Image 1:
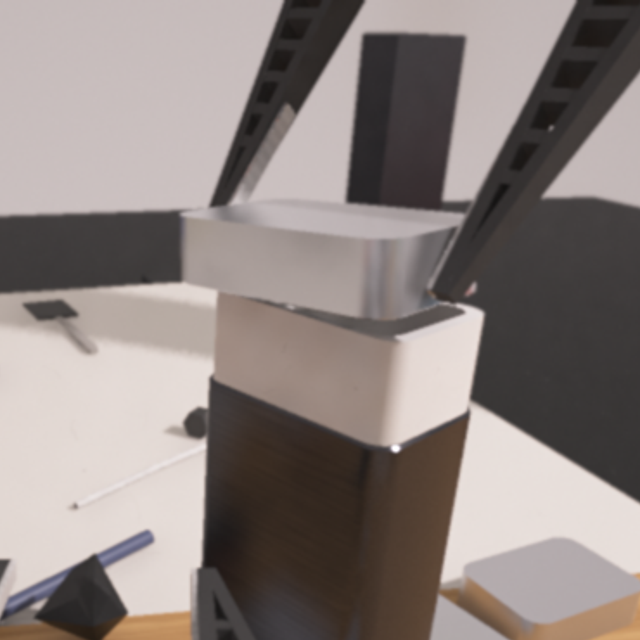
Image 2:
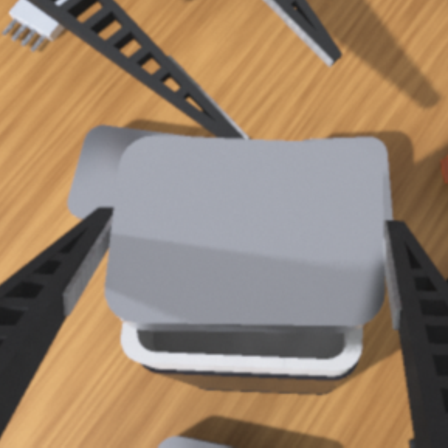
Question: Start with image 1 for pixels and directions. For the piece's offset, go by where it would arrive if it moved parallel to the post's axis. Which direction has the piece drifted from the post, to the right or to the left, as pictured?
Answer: It has drifted to the left.
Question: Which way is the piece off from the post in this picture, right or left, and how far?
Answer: Left, 5.1 mm
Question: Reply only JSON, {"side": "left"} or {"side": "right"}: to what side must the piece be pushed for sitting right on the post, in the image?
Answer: {"side": "right"}
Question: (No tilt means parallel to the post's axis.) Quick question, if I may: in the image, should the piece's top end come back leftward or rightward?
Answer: It should come back 3° rightward.
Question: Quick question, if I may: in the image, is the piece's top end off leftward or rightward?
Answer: It is off 3° leftward.
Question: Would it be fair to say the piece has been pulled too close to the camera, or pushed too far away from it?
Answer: pulled
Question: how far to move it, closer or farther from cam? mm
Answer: farther, 6.4 mm
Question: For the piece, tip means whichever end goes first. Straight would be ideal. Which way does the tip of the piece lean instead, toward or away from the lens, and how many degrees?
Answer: Toward the lens, 2°
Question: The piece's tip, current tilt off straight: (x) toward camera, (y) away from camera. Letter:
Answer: x
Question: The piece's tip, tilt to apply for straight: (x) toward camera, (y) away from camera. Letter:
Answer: y
